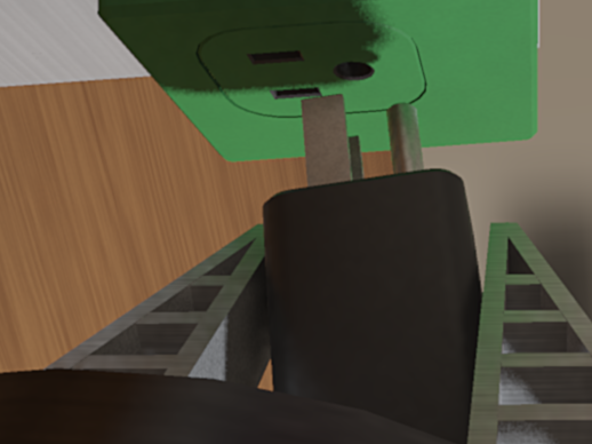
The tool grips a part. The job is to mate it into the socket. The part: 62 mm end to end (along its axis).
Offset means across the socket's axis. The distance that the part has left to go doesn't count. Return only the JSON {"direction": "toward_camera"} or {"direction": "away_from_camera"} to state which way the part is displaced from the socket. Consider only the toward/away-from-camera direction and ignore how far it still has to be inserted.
{"direction": "toward_camera"}
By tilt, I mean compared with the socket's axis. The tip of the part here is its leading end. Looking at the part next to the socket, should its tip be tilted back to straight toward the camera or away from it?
Its tip should be tilted back toward the camera.
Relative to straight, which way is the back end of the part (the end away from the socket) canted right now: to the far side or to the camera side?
Camera side
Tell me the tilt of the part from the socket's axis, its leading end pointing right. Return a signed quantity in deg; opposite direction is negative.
-3
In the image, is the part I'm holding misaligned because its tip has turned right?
No
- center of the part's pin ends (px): (364, 114)
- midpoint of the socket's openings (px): (317, 73)
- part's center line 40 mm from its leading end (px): (389, 355)
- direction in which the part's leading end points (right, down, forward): [-0.16, -0.92, 0.36]
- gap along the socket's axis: 0.91 cm
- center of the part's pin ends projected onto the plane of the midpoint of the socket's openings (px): (362, 62)
